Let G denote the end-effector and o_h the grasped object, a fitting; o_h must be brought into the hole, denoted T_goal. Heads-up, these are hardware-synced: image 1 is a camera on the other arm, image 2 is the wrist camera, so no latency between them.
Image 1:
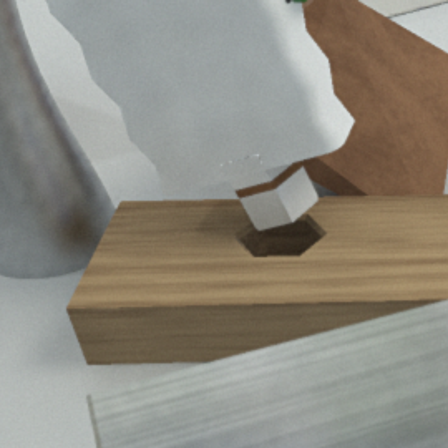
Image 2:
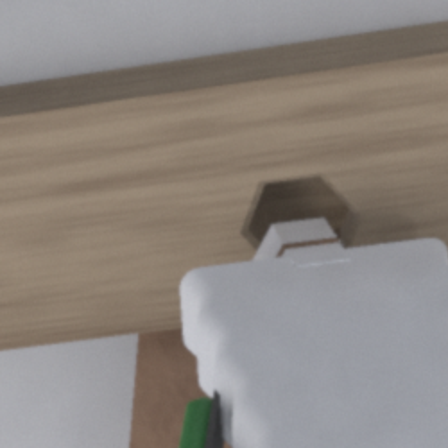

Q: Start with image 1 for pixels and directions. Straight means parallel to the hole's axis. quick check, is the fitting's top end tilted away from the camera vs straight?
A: yes

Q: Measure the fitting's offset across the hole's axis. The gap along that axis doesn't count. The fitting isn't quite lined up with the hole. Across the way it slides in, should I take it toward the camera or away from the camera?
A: toward

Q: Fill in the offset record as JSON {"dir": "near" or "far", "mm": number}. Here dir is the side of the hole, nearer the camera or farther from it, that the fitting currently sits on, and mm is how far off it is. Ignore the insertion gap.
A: {"dir": "far", "mm": 3.6}

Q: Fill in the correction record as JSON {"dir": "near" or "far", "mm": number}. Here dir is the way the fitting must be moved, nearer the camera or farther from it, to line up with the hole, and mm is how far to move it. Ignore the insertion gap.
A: {"dir": "near", "mm": 3.6}

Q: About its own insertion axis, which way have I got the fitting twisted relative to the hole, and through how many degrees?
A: Clockwise, through 10 degrees.

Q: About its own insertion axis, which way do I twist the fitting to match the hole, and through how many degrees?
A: Counterclockwise, through 10 degrees.

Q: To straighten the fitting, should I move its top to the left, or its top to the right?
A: Top to the right

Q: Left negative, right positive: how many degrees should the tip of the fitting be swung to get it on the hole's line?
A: -18°

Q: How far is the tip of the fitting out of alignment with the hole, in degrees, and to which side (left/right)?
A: 18 degrees, right

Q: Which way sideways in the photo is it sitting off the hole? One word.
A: right
